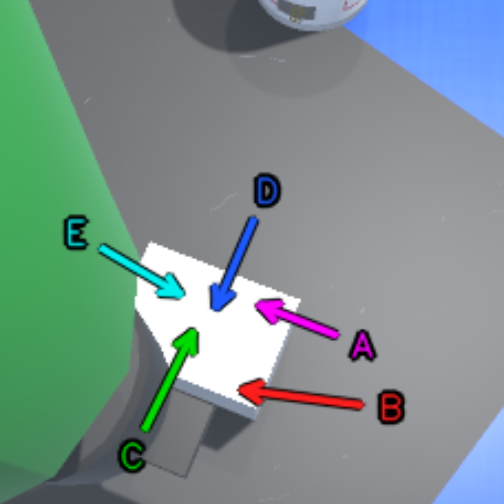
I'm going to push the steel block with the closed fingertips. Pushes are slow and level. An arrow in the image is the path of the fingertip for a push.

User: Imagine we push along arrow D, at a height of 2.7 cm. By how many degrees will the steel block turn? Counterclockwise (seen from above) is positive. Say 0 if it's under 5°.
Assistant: 0
